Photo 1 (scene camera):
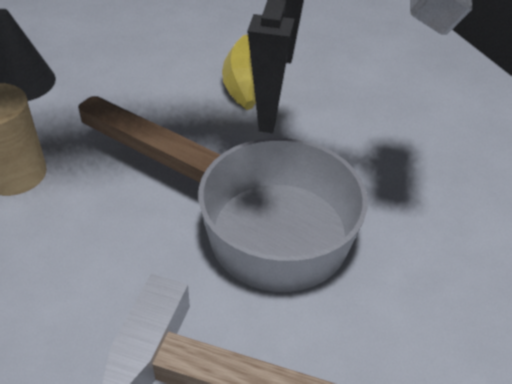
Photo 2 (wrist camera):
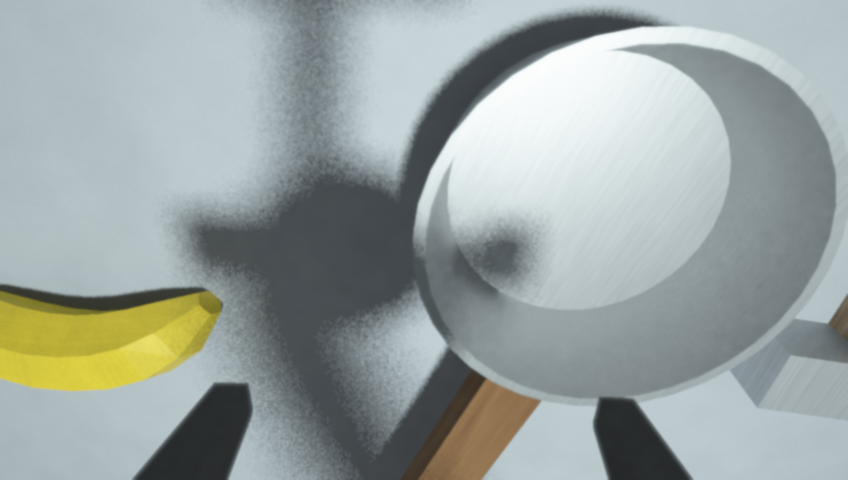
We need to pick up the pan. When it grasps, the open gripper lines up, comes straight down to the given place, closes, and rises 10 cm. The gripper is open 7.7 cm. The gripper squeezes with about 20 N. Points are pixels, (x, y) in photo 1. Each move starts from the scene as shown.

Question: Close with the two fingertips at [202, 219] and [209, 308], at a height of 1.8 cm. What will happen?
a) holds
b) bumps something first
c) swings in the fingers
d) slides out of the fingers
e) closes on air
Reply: b

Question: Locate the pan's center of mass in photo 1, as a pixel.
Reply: [267, 212]

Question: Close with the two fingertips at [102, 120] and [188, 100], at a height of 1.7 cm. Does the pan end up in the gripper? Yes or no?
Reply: No
